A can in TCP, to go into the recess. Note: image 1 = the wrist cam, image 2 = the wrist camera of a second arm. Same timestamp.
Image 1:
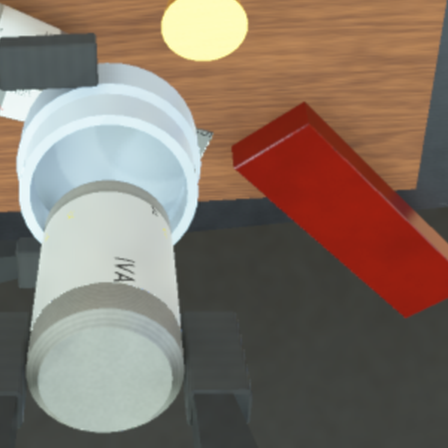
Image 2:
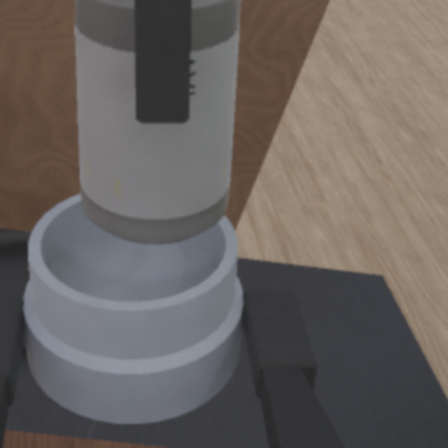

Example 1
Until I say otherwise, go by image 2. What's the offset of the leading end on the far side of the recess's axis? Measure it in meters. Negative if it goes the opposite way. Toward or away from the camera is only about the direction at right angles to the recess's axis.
-0.0002
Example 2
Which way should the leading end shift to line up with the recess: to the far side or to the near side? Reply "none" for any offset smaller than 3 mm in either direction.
none
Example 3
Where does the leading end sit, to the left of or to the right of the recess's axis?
right
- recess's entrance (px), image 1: [109, 195]
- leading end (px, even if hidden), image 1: [108, 229]
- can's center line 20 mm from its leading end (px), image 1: [107, 292]
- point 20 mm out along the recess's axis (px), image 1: [108, 252]
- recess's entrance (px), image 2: [133, 240]
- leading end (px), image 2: [154, 207]
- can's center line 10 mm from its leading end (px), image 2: [155, 156]
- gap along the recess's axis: 0.0069 m
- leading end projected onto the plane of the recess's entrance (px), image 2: [154, 241]
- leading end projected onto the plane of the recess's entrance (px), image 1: [108, 210]
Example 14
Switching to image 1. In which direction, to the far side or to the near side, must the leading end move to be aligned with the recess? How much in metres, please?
near side, 0.0035 m
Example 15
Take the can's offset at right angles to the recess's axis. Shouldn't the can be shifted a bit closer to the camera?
Yes
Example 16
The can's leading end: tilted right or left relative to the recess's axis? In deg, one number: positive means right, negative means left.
0
